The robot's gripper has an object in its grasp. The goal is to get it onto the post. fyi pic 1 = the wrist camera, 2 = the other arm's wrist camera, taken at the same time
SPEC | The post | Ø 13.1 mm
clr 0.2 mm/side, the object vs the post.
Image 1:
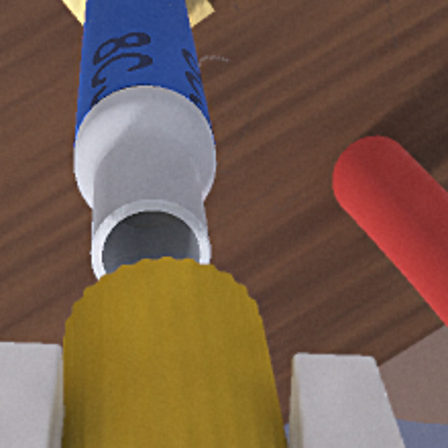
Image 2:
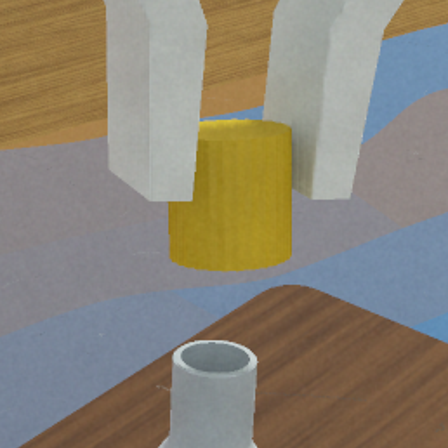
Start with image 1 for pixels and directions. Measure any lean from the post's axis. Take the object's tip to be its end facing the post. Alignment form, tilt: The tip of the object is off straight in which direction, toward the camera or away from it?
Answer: The tip is off straight by 7.9° toward the camera.
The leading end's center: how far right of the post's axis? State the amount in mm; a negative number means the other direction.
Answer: 0.7
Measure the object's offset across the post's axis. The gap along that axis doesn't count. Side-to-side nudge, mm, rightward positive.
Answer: -0.7 mm
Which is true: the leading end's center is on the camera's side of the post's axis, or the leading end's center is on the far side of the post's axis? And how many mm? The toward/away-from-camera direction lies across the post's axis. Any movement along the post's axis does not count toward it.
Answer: 4.5 mm to the camera's side
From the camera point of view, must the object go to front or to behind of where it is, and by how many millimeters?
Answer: To behind, 4.5 mm
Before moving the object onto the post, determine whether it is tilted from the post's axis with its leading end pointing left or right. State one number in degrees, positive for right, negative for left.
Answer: -0.5
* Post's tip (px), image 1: (151, 255)
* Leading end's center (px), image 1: (163, 337)
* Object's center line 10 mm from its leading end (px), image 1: (172, 439)
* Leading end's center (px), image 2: (230, 255)
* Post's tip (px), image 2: (215, 357)
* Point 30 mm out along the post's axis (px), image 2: (225, 172)
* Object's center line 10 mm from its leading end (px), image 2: (229, 188)
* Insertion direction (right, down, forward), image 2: [-0.01, 0.91, 0.42]
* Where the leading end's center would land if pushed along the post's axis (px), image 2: (223, 370)
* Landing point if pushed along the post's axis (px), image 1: (154, 217)
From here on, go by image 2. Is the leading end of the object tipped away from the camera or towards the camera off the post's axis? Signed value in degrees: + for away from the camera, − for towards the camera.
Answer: -6.9
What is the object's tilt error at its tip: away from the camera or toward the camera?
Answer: The tip is off by 6.9° toward the camera.
